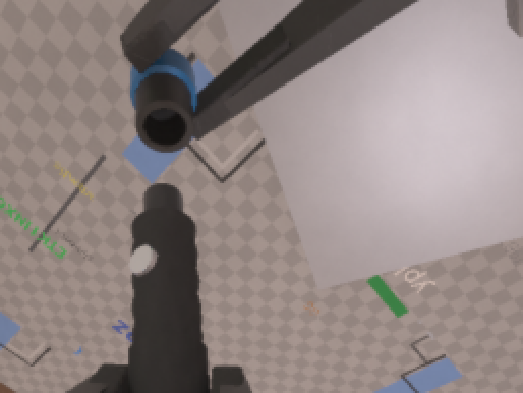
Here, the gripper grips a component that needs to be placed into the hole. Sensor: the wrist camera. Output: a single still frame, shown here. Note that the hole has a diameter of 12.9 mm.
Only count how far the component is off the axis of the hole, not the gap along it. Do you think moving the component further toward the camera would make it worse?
Yes

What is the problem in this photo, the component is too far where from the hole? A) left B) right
A

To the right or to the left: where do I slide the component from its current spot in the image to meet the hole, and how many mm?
To the right, 1.6 mm

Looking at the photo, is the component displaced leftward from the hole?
Yes

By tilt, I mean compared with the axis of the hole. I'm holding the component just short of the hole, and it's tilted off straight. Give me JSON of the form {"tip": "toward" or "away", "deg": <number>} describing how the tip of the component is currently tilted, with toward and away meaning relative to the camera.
{"tip": "toward", "deg": 2.0}

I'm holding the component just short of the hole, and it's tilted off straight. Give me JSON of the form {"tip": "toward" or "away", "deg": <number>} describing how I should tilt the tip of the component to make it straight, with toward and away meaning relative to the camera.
{"tip": "away", "deg": 2.0}

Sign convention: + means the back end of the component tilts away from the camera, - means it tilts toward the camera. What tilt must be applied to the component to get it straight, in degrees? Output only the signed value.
-2.0
